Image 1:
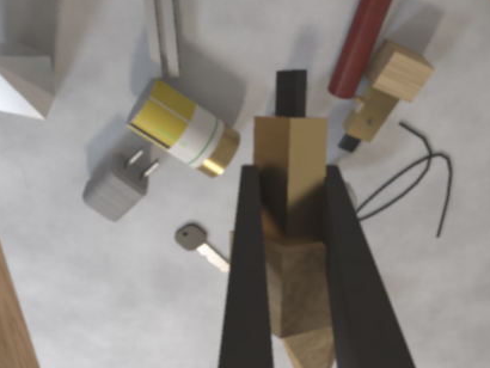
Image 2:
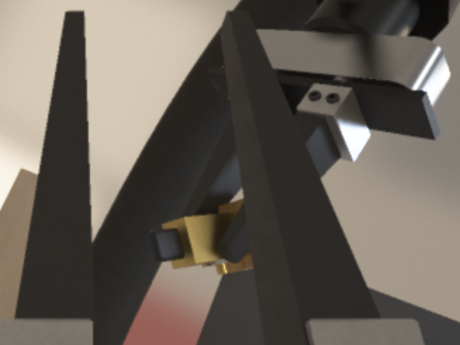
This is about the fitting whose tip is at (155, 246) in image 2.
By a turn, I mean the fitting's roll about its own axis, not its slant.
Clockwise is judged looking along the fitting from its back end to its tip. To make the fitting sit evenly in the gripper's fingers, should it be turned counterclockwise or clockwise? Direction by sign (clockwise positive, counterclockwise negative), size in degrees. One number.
-28.4

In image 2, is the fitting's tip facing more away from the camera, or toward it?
Toward
